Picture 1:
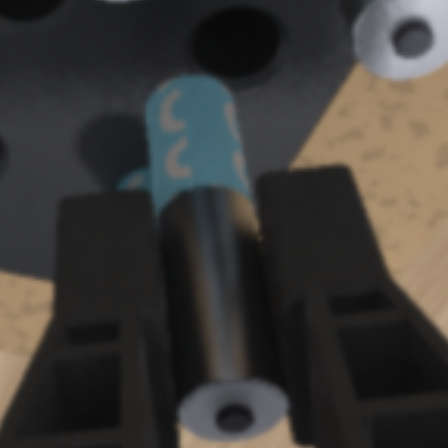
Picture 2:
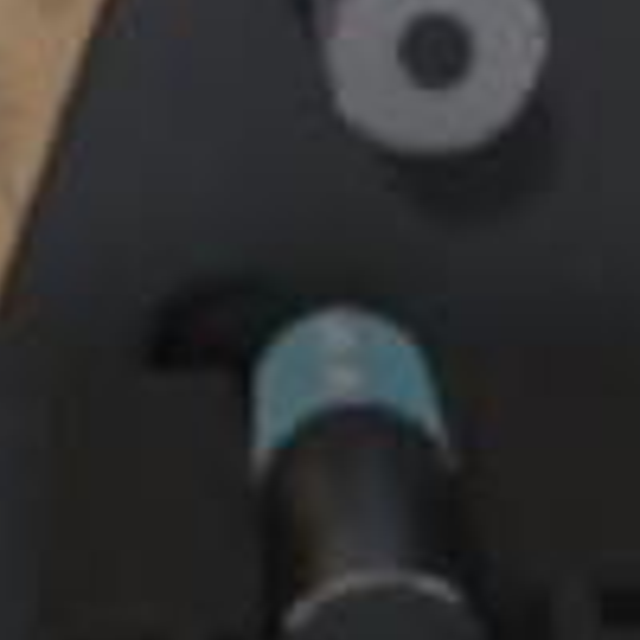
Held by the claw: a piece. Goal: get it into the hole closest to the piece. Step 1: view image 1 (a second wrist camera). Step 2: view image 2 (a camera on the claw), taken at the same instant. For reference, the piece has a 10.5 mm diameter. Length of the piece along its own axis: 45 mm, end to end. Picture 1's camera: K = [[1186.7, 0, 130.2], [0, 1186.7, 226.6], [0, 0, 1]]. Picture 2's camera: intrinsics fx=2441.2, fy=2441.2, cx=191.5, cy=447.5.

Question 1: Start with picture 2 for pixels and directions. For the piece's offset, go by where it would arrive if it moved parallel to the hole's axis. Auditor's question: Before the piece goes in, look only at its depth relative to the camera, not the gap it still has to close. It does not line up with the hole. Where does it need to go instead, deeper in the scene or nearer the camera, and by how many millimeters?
Deeper in the scene, 0.9 mm

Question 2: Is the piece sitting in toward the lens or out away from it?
in

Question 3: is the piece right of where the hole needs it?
yes

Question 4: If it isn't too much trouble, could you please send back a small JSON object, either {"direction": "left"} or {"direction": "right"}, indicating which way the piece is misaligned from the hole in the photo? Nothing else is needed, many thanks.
{"direction": "right"}
